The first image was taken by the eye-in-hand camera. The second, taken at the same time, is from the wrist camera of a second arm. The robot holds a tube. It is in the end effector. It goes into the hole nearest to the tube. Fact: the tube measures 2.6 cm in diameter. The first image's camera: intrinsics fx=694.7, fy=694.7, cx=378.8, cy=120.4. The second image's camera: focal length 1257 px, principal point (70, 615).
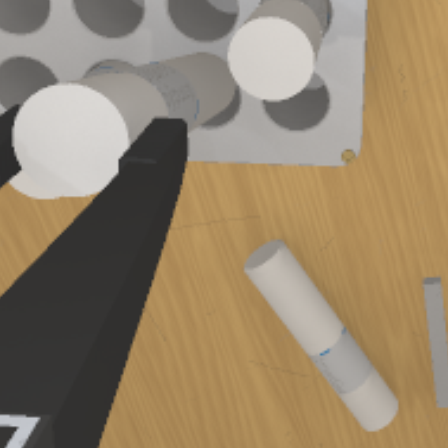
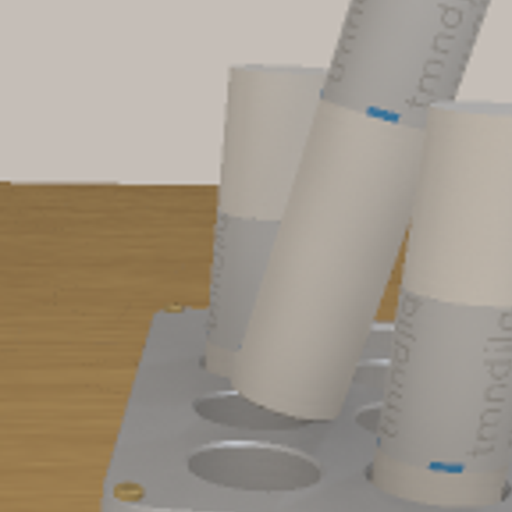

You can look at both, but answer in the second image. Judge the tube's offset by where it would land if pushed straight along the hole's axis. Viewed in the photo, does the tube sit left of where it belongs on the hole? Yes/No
No
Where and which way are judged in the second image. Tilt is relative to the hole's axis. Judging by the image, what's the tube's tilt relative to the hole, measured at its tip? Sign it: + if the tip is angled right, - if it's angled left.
-12°
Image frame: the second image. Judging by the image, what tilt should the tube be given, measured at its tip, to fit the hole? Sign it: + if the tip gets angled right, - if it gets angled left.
12°
